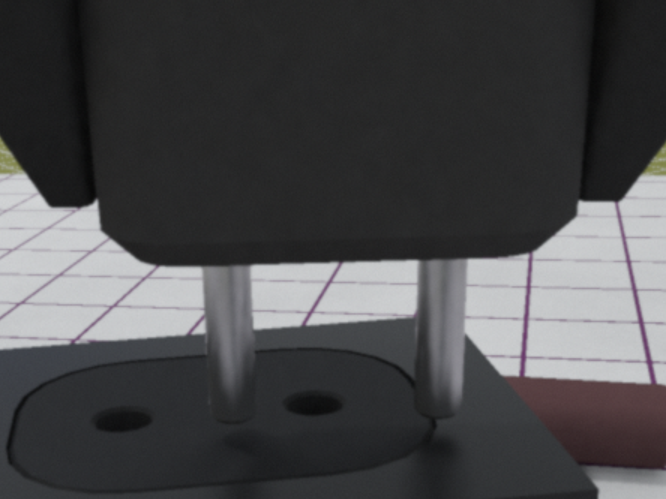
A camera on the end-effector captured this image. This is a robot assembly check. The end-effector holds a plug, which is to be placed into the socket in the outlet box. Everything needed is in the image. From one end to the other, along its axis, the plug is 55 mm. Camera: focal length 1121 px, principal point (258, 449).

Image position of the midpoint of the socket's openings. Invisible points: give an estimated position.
(219, 410)
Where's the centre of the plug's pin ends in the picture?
(335, 414)
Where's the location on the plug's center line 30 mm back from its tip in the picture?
(332, 79)
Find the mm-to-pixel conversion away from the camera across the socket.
4.0
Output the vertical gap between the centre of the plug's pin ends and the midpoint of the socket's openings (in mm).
2 mm
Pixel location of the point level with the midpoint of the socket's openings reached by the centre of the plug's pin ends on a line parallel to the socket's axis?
(335, 430)
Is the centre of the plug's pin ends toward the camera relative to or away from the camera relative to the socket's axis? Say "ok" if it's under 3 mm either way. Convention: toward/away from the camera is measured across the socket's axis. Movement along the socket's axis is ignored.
Toward
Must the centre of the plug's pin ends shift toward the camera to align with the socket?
No
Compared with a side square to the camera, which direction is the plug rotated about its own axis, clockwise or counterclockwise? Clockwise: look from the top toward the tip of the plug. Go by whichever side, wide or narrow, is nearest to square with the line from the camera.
Counterclockwise
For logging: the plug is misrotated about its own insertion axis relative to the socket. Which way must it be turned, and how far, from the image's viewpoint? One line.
counterclockwise 8 degrees
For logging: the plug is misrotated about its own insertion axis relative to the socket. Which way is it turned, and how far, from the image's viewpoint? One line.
clockwise 8 degrees
